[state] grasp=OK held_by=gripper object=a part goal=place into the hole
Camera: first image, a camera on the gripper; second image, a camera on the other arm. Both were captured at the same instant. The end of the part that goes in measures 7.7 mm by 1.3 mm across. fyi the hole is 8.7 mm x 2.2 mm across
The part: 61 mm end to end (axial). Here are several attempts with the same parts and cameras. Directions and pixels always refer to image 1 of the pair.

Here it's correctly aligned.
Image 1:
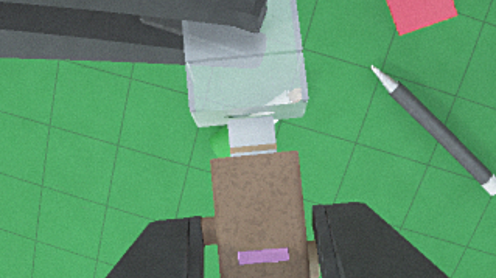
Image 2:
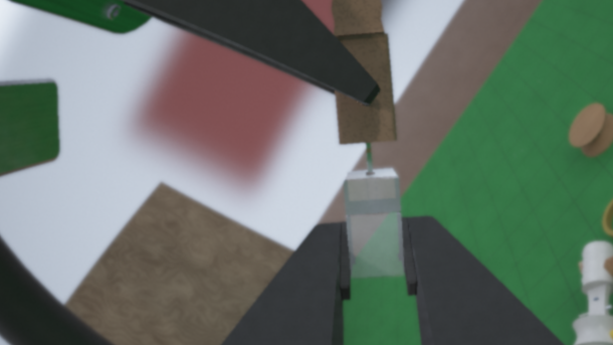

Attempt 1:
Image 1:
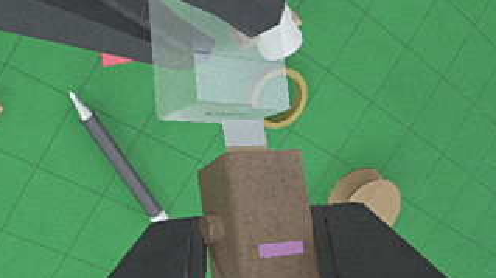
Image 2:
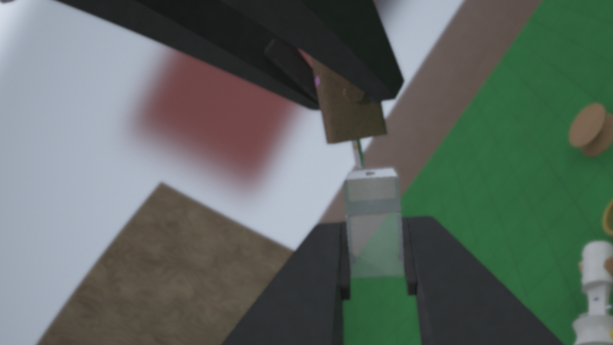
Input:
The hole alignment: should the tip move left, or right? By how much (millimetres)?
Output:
3 mm left
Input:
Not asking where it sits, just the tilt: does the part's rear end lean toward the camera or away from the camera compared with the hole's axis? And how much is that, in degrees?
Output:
5 degrees toward
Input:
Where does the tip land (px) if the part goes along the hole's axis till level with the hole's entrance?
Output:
(240, 112)

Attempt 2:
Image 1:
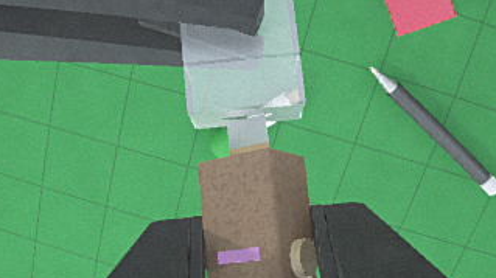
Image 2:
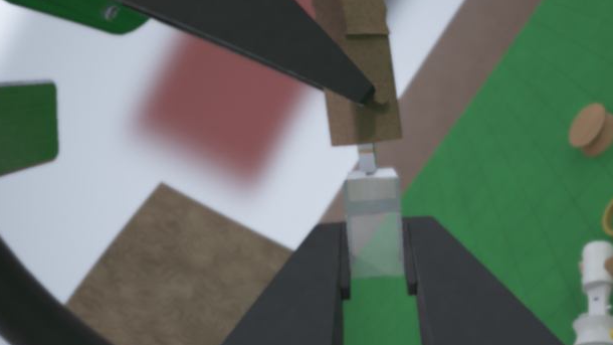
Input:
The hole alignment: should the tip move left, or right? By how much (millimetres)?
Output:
0 mm
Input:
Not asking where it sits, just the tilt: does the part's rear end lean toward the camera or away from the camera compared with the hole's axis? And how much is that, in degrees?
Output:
3 degrees toward
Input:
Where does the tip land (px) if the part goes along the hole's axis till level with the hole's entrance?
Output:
(247, 116)

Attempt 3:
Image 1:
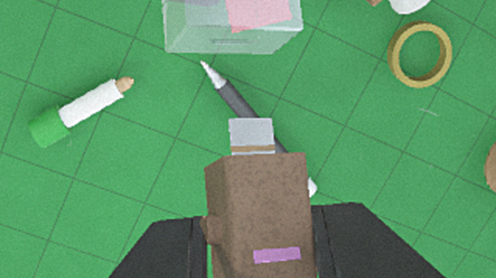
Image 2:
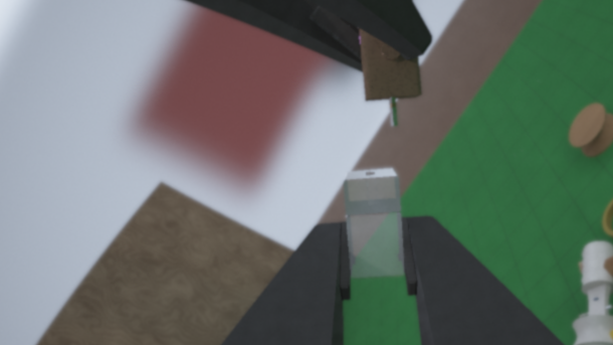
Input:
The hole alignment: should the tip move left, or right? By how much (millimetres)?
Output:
1 mm left
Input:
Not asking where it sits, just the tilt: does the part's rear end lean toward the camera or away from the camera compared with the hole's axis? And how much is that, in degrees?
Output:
0 degrees
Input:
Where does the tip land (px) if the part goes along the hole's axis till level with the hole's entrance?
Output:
(242, 55)

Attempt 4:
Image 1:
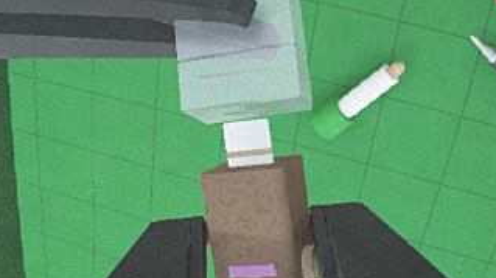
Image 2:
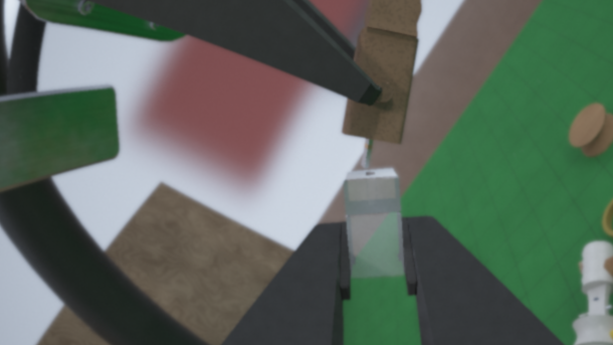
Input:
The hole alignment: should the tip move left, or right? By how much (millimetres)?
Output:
1 mm right
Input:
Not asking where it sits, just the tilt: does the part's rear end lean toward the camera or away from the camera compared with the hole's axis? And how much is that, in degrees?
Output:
14 degrees away
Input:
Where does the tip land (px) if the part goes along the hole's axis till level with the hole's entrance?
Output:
(245, 110)

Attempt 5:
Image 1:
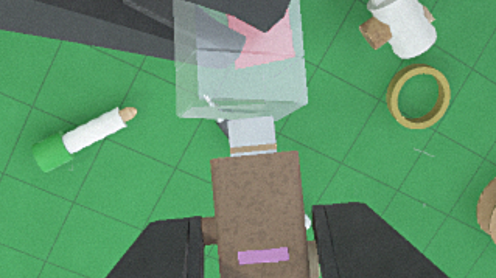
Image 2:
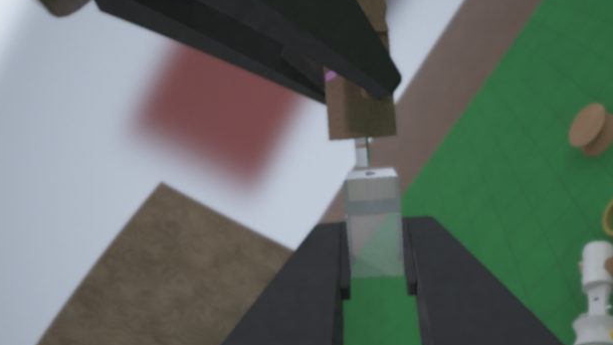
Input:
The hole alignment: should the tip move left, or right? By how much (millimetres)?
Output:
1 mm left
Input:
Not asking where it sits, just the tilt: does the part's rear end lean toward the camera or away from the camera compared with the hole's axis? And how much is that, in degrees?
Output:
1 degree away
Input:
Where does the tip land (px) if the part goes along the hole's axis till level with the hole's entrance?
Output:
(249, 109)
